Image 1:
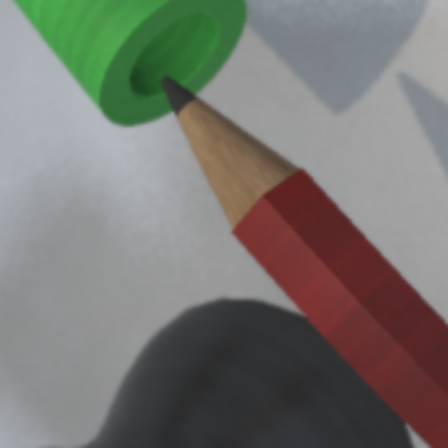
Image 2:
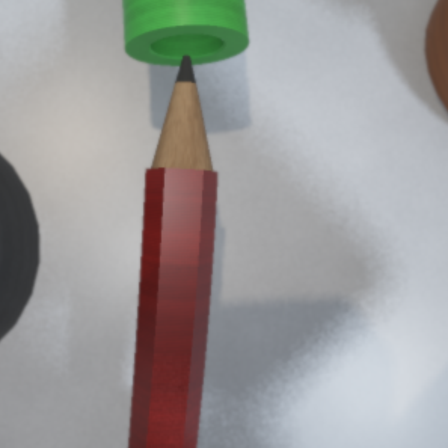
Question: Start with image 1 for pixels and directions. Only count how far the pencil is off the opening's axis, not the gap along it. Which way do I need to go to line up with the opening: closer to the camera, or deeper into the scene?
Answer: Deeper into the scene.
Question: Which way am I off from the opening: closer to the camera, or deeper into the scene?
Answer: Closer to the camera.
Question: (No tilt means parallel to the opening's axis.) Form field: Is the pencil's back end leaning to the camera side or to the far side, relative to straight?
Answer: The back end leans 8° to the far side.
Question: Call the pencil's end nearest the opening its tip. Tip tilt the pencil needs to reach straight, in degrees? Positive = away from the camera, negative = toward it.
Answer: +8°
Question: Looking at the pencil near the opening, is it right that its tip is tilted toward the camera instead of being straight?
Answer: Yes
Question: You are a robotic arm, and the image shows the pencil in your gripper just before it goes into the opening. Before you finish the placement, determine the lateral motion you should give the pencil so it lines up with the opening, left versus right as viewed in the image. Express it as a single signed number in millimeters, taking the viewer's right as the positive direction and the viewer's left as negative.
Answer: +2 mm
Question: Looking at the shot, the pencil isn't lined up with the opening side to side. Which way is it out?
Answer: Left
